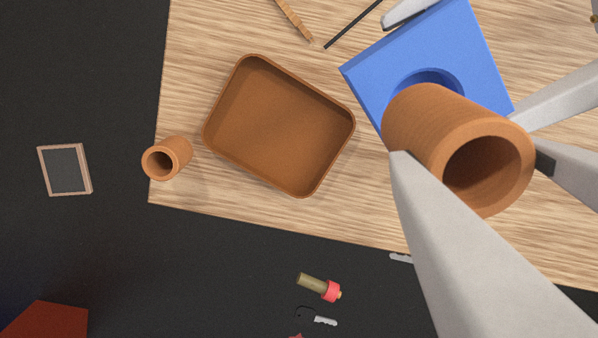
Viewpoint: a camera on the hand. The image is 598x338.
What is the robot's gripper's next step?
Shift the grasped pipe 12.8 mm to the right and 1.9 mm toward the bottom of the picture. Then guide it straight in.
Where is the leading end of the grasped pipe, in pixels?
(420, 123)
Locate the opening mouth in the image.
(424, 109)
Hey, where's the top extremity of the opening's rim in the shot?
(429, 71)
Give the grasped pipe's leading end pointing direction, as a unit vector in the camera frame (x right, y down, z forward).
[-0.08, -0.40, 0.91]
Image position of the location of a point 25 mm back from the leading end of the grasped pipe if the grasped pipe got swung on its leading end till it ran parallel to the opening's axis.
(444, 144)
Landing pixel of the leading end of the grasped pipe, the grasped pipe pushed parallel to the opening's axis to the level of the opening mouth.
(400, 106)
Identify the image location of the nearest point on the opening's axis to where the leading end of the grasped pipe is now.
(449, 127)
